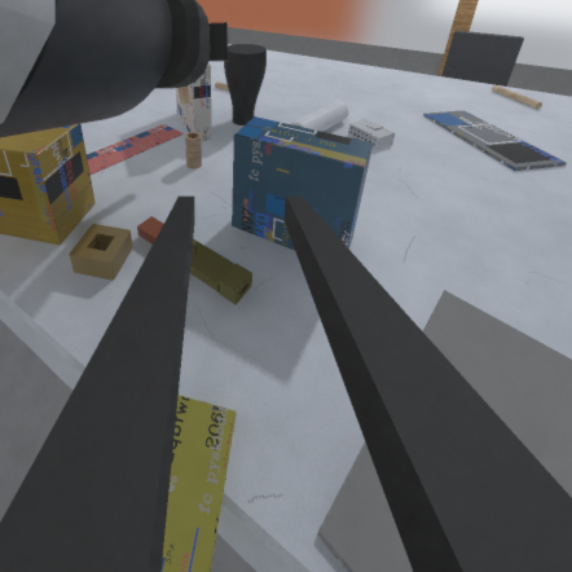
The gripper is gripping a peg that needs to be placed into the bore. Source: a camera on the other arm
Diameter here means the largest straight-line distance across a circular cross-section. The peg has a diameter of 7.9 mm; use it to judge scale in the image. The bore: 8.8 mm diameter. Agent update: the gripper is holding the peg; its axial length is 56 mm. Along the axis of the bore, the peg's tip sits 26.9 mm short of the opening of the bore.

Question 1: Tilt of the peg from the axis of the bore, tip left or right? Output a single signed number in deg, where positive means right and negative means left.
6
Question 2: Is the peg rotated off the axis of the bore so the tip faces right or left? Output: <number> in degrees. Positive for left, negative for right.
-6
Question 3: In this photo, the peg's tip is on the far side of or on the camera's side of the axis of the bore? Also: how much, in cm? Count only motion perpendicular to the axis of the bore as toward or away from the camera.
0.19 cm to the far side
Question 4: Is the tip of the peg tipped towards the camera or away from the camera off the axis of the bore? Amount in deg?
Hard to tell from this view: somewhere between 3° away and 36° away. I'd look again from closer, or from another side.
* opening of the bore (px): (193, 135)
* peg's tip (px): (185, 102)
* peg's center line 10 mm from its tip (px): (183, 90)
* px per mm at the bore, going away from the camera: 0.6
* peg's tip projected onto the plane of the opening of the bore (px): (187, 134)
